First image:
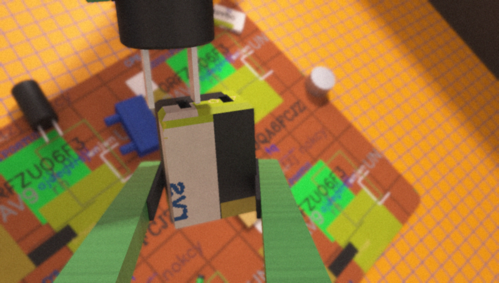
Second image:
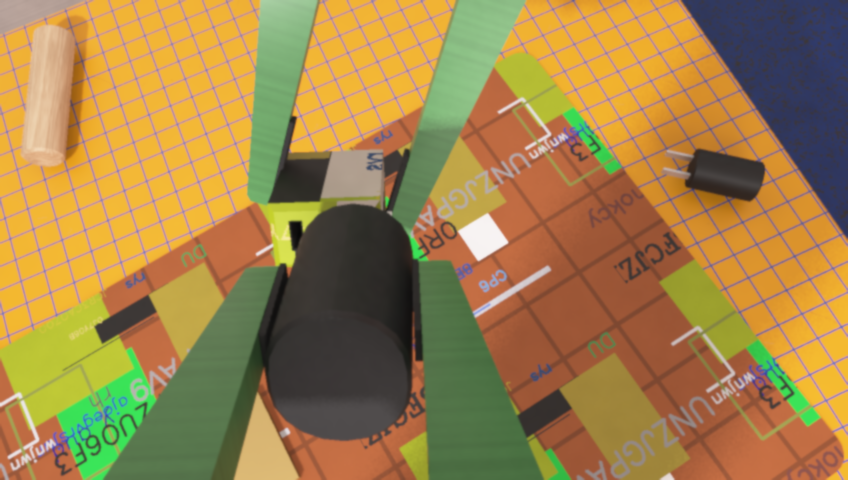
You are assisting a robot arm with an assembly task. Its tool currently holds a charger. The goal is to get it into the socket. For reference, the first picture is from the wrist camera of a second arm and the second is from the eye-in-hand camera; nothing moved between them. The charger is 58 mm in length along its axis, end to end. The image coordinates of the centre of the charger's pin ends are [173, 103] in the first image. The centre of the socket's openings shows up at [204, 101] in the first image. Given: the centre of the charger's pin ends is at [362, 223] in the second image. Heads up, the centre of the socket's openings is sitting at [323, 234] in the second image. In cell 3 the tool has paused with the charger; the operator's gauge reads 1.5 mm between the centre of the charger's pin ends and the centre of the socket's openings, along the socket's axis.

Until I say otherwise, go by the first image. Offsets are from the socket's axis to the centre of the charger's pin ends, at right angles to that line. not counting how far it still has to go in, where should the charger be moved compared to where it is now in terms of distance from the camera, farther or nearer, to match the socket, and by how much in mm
farther, 5 mm

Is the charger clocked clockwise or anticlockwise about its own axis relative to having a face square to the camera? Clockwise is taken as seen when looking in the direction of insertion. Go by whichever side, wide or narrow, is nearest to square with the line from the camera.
Anticlockwise

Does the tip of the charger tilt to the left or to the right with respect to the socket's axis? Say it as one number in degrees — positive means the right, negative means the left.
-1.1

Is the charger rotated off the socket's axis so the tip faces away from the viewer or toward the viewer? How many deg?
1.1 deg toward
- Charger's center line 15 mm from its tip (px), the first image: [168, 50]
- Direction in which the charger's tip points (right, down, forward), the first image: [0.02, 0.93, 0.37]
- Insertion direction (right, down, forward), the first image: [0.04, 0.92, 0.39]
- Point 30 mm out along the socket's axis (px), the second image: [309, 301]
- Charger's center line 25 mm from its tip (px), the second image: [354, 278]
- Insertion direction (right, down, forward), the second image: [-0.03, -0.46, 0.89]
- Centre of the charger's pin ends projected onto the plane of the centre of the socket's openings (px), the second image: [362, 220]
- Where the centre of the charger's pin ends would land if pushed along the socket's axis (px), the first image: [174, 109]

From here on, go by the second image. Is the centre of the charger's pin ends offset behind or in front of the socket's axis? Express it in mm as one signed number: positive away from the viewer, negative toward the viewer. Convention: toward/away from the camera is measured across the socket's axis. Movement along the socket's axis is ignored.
-5

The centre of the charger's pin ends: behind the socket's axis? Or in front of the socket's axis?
In front
